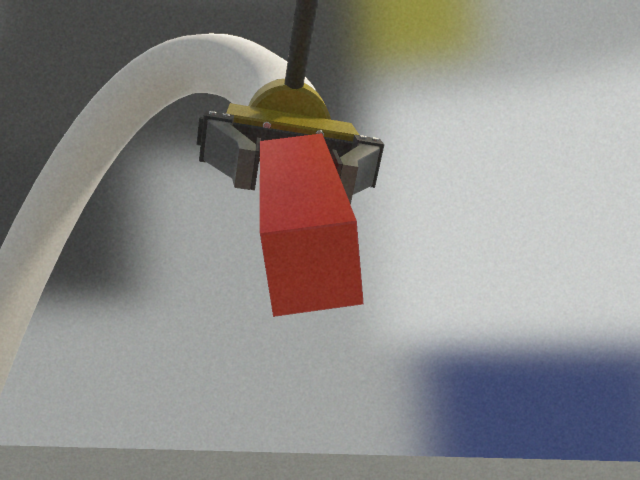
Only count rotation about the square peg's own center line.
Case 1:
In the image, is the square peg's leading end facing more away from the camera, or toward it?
Toward

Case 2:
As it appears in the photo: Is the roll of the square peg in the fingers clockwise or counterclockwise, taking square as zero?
Counterclockwise

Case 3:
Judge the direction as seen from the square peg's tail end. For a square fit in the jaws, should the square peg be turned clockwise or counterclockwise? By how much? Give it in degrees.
16° counterclockwise

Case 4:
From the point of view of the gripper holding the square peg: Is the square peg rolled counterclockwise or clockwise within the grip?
Clockwise
